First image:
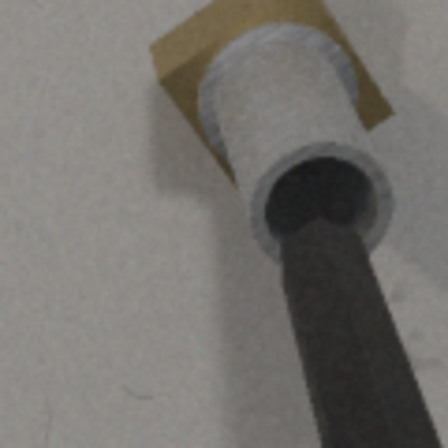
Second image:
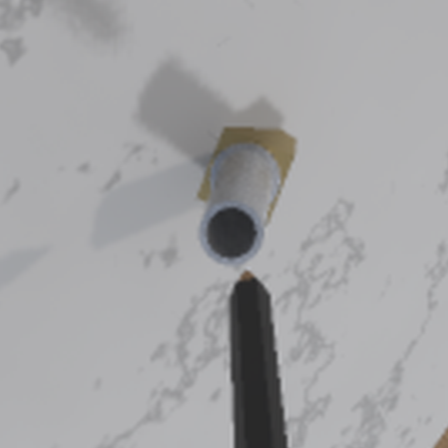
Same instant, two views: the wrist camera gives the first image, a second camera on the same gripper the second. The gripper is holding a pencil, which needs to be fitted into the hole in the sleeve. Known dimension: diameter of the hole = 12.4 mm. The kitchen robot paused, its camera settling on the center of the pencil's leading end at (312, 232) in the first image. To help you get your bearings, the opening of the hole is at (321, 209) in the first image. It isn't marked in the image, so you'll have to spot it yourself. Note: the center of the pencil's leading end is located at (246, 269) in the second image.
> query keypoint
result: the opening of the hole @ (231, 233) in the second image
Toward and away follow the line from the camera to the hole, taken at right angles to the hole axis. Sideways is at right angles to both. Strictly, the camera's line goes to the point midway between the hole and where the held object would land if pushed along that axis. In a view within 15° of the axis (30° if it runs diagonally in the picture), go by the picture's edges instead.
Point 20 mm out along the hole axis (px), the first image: (347, 276)
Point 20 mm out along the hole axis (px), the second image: (222, 267)
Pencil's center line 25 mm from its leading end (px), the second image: (251, 329)
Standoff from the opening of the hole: 17.7 mm
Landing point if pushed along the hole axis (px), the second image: (252, 239)
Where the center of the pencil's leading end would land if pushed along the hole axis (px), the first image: (290, 175)
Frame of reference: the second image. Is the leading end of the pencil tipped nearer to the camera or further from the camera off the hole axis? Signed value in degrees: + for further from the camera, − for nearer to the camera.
-2.2
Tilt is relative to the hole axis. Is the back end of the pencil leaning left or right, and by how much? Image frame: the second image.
Right, 7.6°
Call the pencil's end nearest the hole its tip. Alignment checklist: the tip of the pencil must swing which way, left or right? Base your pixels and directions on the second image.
right
